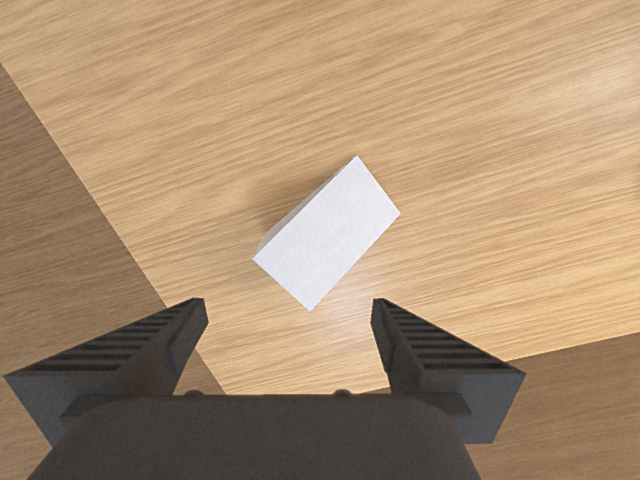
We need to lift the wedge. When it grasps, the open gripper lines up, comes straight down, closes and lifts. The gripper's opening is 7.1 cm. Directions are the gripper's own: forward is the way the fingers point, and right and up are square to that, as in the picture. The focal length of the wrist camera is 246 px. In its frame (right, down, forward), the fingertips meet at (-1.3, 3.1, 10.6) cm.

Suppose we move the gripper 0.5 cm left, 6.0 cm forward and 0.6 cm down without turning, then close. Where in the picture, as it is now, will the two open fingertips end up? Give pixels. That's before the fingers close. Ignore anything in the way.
(238, 258) and (344, 259)

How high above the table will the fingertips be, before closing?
3.4 cm

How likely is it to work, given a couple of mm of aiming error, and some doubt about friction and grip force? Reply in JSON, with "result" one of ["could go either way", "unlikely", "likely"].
{"result": "unlikely"}

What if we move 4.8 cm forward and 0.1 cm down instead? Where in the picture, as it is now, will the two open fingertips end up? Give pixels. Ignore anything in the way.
(238, 260) and (354, 261)

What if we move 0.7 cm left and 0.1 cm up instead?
(190, 308) and (355, 308)

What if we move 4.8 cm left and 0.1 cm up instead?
(91, 307) and (260, 308)

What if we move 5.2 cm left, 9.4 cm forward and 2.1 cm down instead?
(193, 254) and (281, 255)

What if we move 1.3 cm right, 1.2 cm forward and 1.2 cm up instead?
(241, 272) and (396, 273)

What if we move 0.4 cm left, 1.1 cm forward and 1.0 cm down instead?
(211, 310) and (356, 311)

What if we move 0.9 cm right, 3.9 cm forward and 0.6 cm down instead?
(250, 275) and (370, 275)

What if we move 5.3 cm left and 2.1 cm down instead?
(96, 347) and (252, 347)
